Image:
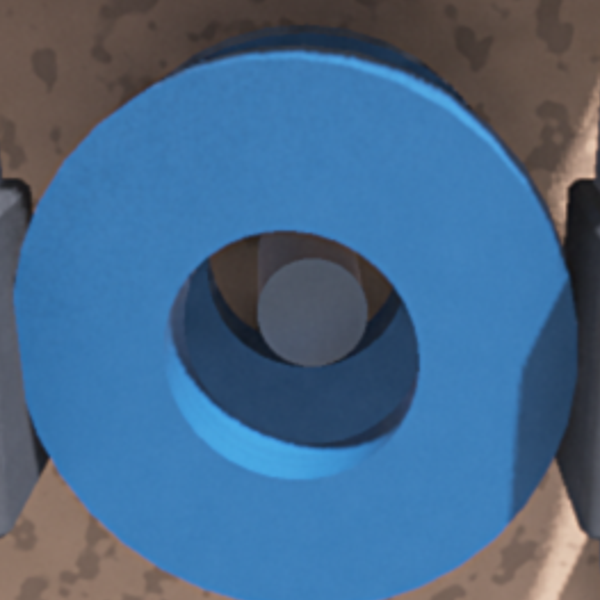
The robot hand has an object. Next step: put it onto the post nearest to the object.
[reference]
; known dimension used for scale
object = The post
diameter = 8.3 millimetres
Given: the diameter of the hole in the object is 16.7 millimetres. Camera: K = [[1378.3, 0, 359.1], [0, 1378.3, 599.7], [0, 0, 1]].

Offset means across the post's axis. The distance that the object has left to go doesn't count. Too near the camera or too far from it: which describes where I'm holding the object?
Too near the camera.
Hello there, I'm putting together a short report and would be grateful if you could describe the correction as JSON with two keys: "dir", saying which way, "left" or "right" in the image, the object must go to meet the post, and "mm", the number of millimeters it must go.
{"dir": "right", "mm": 0.8}
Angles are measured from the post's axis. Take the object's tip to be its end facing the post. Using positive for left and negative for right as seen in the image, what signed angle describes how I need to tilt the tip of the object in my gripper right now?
9°
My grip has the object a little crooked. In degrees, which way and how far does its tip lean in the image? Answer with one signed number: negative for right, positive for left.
-9°
